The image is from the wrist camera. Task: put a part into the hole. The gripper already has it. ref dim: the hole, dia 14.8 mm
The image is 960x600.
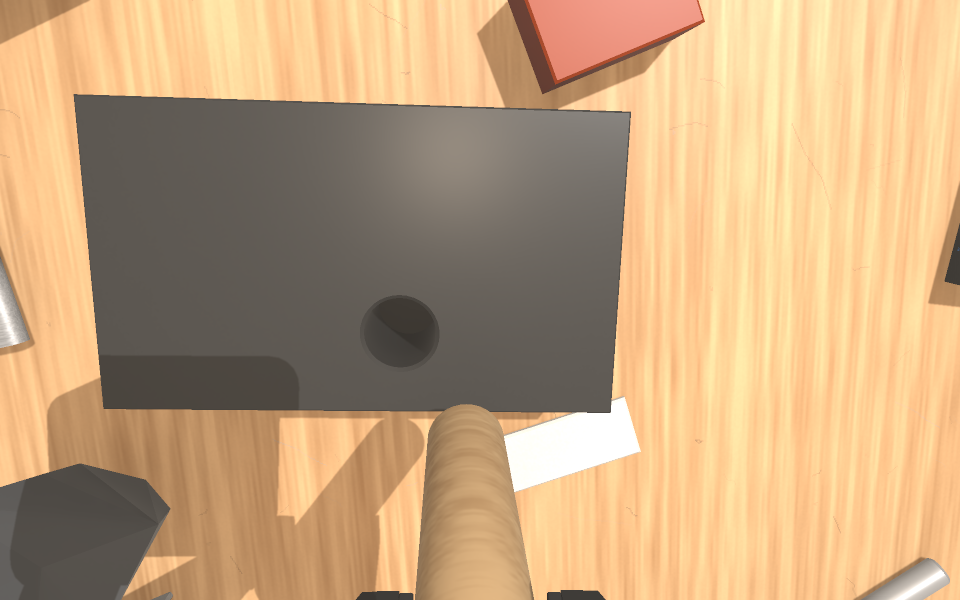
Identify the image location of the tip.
[465, 440]
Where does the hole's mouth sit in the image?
[399, 334]
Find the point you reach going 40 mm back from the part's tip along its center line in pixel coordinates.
[472, 567]
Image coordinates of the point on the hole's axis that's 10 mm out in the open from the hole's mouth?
[395, 347]
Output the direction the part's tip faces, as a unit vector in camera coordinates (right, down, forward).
[-0.05, -0.22, 0.97]
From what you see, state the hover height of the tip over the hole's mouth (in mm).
15.0 mm
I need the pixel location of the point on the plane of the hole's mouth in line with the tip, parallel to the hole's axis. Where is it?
[464, 411]
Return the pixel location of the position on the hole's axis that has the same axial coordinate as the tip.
[393, 354]
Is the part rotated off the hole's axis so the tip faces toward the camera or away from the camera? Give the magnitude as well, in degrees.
Toward, 1 degree
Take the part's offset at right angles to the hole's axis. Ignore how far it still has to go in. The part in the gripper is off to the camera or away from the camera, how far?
Away from the camera, 15.5 mm.
